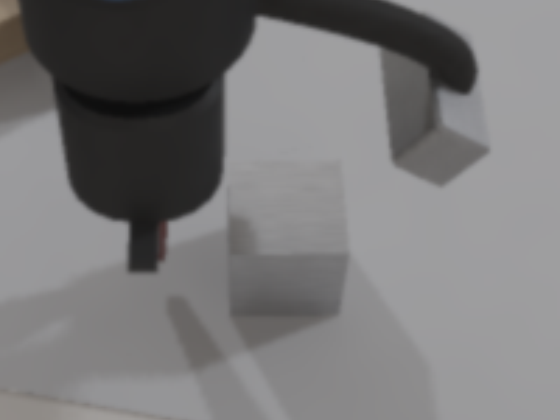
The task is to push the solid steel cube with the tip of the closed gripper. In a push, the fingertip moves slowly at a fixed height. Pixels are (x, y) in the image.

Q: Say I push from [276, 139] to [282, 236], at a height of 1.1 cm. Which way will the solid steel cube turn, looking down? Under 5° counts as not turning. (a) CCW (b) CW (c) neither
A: c

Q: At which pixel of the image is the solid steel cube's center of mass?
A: [284, 239]

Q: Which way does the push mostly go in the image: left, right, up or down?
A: down
